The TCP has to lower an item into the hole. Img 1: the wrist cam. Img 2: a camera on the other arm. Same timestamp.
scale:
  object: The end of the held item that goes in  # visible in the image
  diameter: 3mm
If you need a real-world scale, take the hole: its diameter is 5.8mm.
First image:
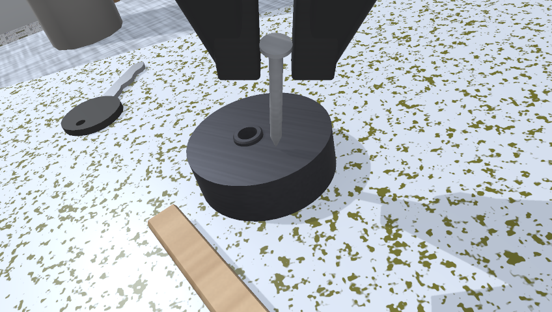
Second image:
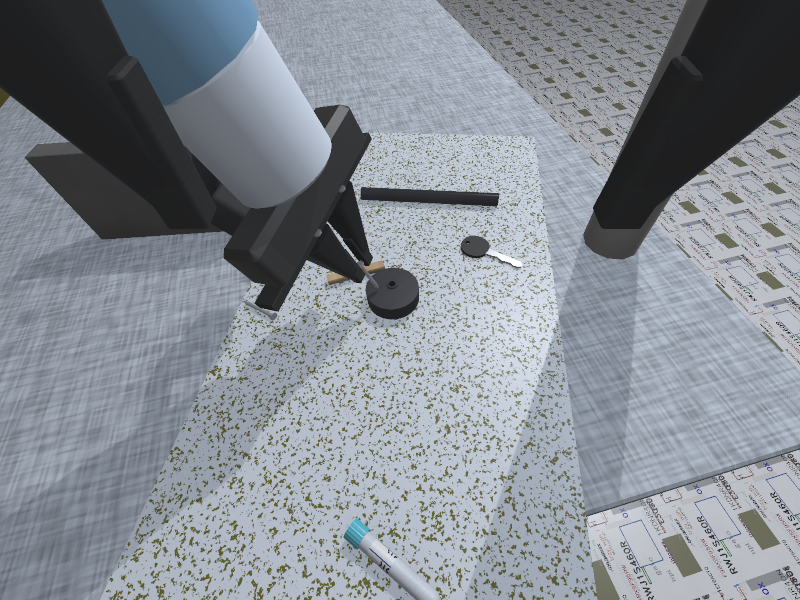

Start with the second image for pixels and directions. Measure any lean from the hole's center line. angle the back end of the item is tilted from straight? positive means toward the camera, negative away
+2°
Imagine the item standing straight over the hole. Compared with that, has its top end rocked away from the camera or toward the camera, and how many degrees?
Toward the camera, 2 degrees.
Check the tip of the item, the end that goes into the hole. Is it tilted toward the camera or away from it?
Away from it
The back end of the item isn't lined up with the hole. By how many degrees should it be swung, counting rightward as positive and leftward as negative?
+18°
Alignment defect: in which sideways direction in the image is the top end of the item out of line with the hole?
Left
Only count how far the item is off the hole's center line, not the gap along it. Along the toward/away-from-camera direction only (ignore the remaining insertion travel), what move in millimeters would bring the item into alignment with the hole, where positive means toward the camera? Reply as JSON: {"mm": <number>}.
{"mm": -3}
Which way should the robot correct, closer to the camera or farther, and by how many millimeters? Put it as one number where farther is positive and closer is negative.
+3 mm
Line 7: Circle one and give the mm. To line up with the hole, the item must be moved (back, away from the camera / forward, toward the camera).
Back, away from the camera, 3 mm
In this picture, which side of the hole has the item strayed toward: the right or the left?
It has strayed toward the left.
